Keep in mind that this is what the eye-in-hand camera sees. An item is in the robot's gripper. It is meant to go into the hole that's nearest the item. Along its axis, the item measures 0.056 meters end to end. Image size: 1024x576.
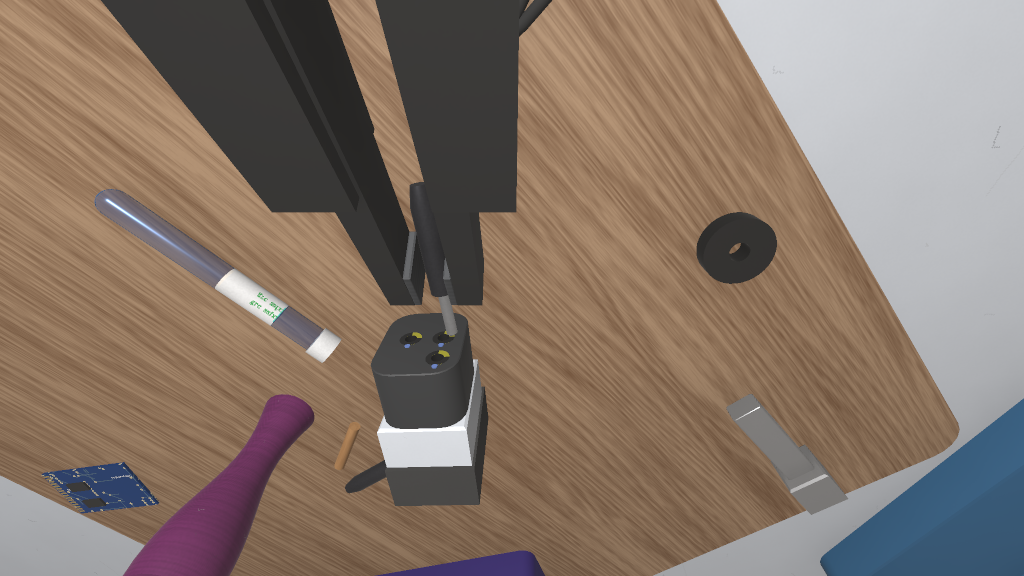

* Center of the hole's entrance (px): (443, 337)
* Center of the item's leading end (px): (452, 333)
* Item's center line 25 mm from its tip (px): (438, 273)
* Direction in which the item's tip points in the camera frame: [0.13, 0.88, 0.46]
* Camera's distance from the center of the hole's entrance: 15.9 cm
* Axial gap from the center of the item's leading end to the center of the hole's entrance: 1.8 mm
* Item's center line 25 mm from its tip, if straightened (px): (443, 272)
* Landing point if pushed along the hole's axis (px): (453, 337)
